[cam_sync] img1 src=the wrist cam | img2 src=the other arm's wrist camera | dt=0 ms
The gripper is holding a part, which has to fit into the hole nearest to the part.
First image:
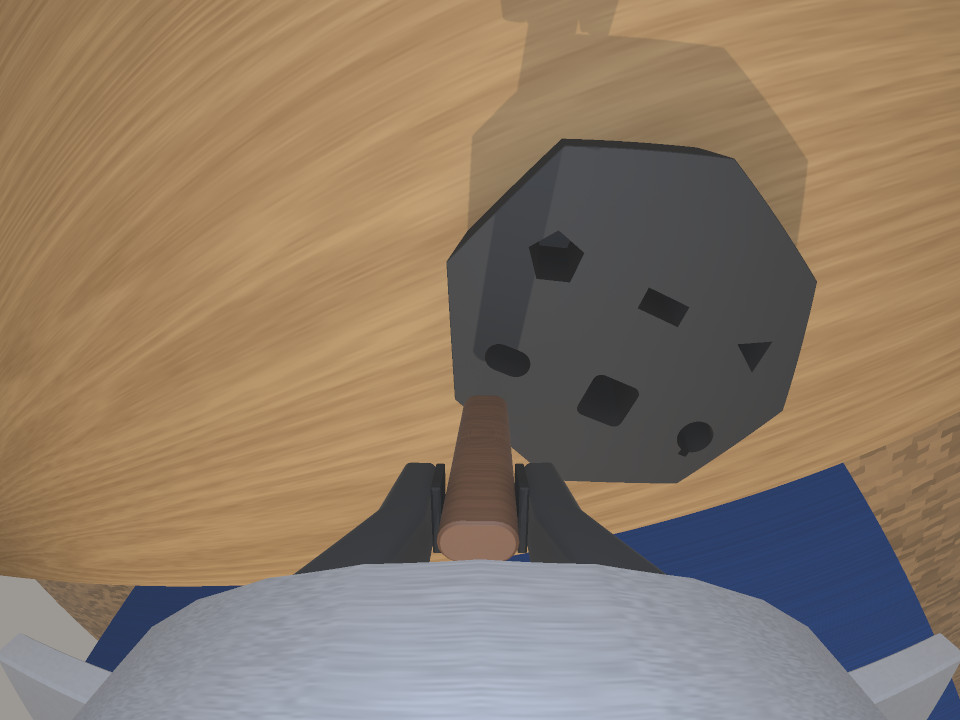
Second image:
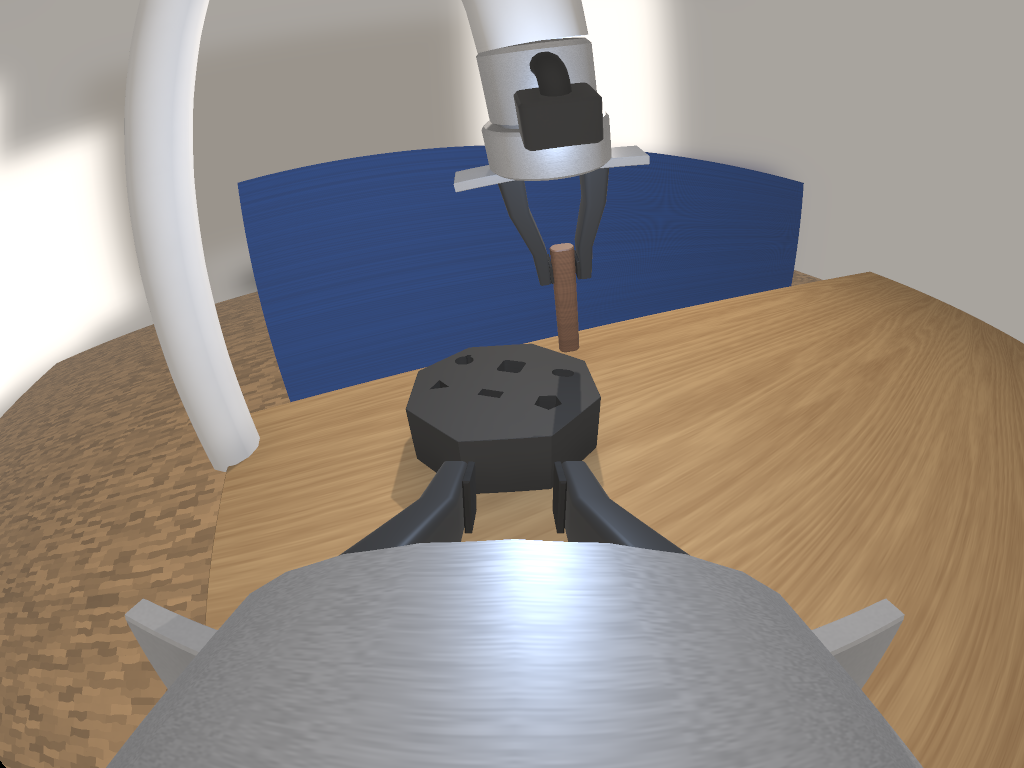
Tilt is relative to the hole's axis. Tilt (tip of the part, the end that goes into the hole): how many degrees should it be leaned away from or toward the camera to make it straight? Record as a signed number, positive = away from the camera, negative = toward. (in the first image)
-18°
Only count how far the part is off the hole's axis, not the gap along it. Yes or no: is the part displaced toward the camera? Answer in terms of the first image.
No
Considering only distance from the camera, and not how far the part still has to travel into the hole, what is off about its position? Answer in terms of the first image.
It is too far from the camera
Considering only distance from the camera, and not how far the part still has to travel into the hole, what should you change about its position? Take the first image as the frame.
Move it closer to the camera
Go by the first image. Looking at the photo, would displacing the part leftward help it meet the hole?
No
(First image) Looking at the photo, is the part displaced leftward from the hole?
Yes
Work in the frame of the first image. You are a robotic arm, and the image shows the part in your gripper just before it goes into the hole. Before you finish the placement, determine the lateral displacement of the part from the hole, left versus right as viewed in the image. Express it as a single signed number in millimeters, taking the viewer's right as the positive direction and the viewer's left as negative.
-4.7 mm
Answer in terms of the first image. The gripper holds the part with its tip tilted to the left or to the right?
The tip is tilted to the left.
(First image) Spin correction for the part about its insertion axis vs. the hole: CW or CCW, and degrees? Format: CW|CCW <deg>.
CW 22
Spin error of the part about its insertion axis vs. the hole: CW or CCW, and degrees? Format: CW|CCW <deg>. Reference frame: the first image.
CCW 22
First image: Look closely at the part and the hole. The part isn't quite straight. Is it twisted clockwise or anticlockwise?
anticlockwise
